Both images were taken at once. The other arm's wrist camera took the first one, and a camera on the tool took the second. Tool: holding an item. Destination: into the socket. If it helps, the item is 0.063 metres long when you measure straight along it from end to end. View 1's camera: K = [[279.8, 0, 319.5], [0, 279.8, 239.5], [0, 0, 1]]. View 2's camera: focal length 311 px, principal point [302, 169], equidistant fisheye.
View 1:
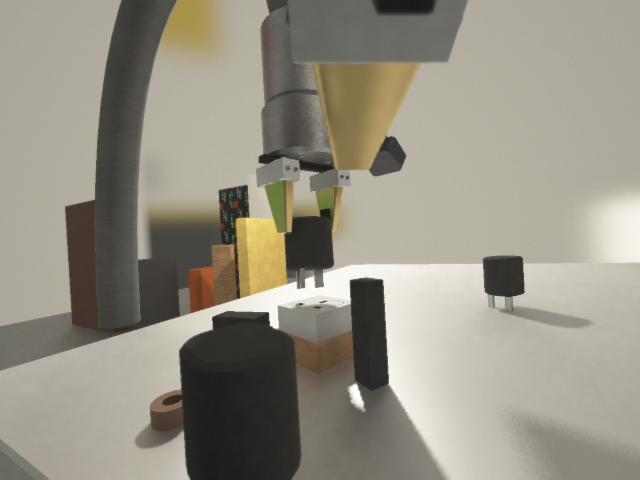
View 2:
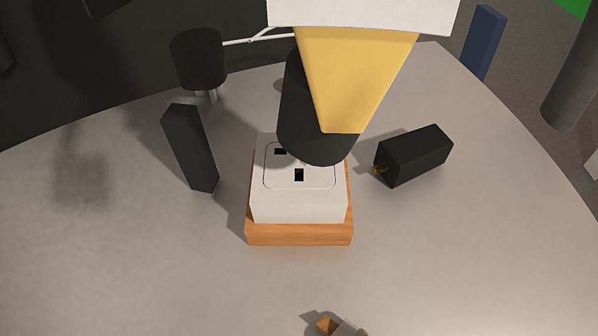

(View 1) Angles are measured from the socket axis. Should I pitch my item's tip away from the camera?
Yes.
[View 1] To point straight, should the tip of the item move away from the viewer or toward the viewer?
away
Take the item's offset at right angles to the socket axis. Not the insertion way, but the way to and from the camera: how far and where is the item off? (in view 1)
5.9 mm too far from the camera
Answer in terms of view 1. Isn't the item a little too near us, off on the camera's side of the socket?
No
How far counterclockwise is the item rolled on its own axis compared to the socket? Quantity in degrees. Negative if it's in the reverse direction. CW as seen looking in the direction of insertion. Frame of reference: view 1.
-30
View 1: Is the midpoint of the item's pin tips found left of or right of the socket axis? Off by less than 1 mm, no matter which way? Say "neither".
Left
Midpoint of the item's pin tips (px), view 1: [311, 288]
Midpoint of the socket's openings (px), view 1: [317, 303]
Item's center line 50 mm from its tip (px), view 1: [308, 234]
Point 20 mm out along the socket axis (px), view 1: [315, 281]
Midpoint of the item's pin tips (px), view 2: [312, 149]
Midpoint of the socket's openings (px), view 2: [299, 164]
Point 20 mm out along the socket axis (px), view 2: [298, 139]
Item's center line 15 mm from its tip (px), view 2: [318, 133]
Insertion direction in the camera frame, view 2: [0.00, 0.61, 0.79]
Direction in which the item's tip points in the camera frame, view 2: [-0.15, 0.50, 0.86]
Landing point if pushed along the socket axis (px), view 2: [312, 164]
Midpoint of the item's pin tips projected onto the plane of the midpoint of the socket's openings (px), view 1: [312, 302]
